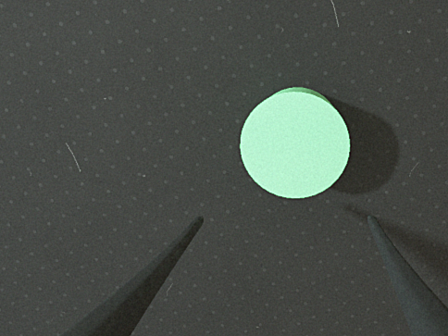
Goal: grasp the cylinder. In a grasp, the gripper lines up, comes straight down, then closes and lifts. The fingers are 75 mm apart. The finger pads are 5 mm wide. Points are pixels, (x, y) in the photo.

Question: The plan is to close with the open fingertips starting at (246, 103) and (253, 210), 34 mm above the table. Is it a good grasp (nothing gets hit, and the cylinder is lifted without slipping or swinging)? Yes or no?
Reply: No
